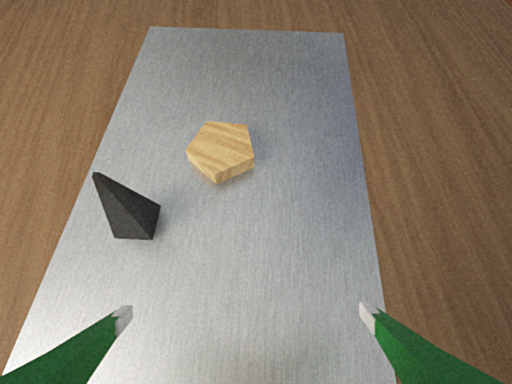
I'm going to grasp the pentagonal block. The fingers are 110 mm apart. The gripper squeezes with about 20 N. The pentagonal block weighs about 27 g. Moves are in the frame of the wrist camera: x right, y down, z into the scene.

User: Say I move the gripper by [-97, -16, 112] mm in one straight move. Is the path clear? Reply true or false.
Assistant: false

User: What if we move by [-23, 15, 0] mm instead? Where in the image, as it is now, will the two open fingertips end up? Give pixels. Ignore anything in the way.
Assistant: [86, 341] and [312, 339]

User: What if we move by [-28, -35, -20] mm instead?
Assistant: [44, 248] and [308, 245]

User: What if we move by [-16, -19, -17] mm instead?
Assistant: [77, 283] and [335, 280]
